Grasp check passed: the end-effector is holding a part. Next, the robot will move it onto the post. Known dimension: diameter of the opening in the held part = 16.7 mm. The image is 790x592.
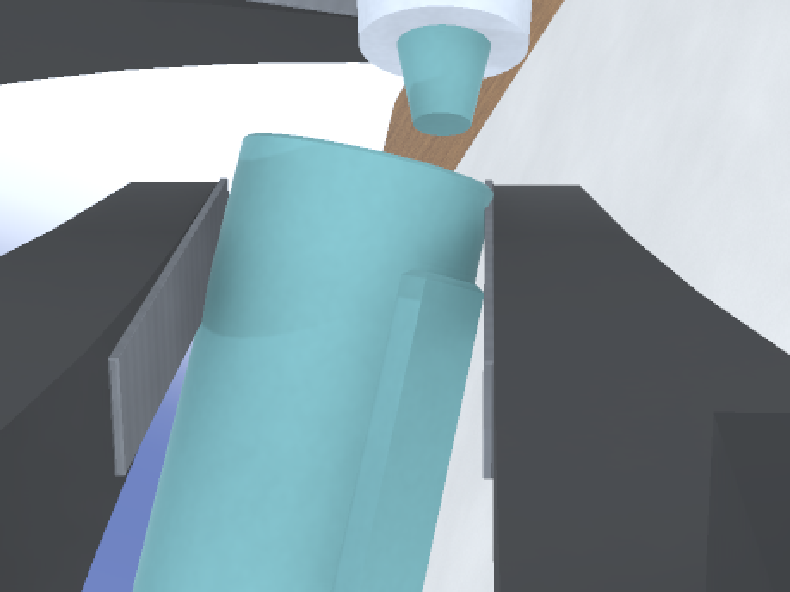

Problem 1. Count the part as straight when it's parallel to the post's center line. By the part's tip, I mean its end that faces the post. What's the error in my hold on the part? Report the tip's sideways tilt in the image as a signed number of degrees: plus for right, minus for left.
11°
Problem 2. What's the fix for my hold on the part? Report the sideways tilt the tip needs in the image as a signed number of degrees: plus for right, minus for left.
-11°
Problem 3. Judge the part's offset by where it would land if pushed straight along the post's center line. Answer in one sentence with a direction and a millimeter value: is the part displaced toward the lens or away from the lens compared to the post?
It is displaced 7.2 mm toward the lens.
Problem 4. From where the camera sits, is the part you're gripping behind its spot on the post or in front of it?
In front
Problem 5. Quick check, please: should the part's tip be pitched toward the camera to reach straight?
No
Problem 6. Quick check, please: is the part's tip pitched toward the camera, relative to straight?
Yes
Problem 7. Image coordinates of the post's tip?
(442, 124)
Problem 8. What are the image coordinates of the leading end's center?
(369, 164)
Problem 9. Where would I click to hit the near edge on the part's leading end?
(359, 146)
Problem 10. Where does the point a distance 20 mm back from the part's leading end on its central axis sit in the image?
(308, 429)
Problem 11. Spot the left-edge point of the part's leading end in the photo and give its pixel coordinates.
(244, 136)
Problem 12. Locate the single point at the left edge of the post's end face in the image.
(413, 123)
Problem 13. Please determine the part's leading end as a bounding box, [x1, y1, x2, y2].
[244, 131, 493, 193]
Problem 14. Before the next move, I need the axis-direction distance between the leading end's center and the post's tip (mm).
6.6
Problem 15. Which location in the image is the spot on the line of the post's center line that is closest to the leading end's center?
(440, 199)
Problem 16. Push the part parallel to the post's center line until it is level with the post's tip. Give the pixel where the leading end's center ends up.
(372, 85)
